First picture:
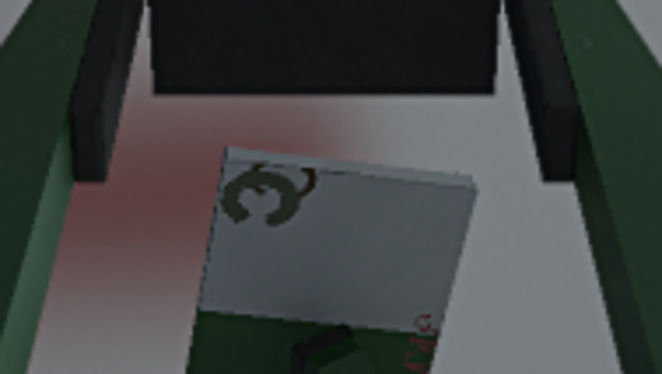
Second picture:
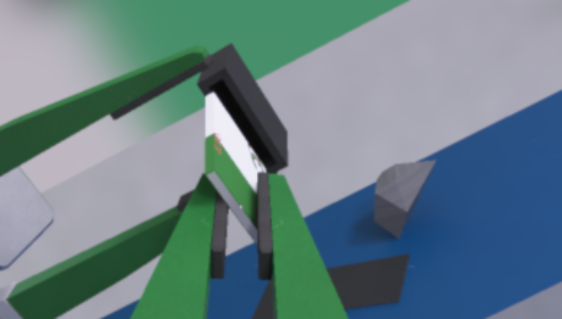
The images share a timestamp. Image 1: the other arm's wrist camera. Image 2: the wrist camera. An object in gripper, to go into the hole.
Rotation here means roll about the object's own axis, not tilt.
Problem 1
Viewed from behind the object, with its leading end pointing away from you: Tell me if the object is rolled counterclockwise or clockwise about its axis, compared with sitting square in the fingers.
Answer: Counterclockwise
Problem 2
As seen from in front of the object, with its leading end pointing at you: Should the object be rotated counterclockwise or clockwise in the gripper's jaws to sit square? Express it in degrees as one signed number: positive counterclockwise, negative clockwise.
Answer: 31
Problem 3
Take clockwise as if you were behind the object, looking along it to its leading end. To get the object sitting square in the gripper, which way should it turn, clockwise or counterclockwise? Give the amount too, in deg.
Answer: Clockwise, 31°
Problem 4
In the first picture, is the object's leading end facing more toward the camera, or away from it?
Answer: Toward
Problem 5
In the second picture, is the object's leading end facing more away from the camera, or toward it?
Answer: Away
